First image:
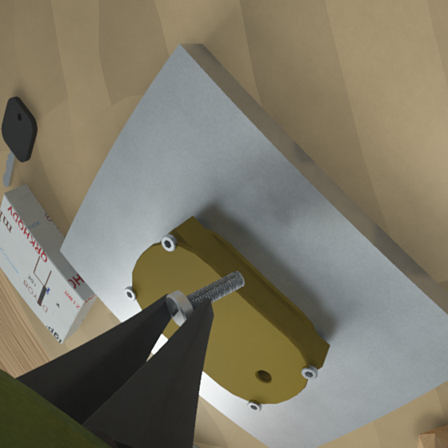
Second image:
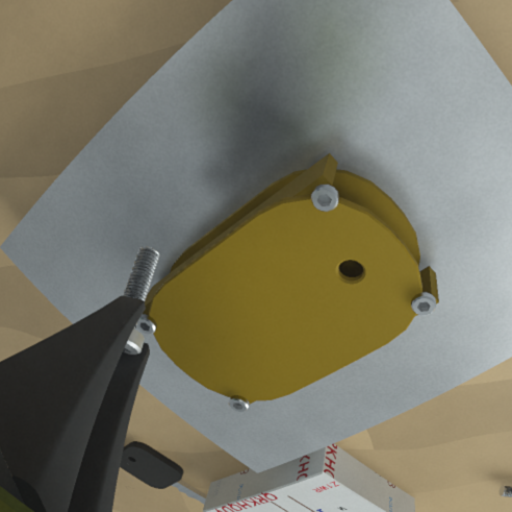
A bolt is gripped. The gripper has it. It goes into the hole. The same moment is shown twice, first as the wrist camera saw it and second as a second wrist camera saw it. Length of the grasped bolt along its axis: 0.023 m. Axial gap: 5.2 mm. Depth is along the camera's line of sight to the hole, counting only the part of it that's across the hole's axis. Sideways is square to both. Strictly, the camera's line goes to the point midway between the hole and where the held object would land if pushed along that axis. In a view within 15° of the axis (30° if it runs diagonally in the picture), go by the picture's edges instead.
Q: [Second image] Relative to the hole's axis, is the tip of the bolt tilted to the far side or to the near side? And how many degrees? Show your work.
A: Tip at (149, 251)
10 mm back along its center line: (135, 291)
If it were straight, that would be at (131, 277)
The difference has a component of 13.7 px to the far side
At about 3.42 px/mm, that's 13.7 / 3.42 = 4.0 mm
Its rear end leans asin(4.0 / 10) = 24° that way, so its tip points to the near side
Final answer: Near side, 24°
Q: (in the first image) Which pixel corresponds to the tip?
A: (239, 278)
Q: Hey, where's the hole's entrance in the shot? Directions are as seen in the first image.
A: (263, 376)
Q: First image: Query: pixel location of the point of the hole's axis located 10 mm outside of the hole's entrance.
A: (253, 396)
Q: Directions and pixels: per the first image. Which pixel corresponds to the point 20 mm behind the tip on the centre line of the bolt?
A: (183, 307)
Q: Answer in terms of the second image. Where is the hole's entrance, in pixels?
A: (350, 271)
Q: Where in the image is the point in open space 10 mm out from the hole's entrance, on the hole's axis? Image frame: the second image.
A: (346, 299)
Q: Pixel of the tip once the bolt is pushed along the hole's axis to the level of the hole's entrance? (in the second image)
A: (158, 240)
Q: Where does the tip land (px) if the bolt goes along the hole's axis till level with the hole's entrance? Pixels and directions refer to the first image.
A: (246, 270)
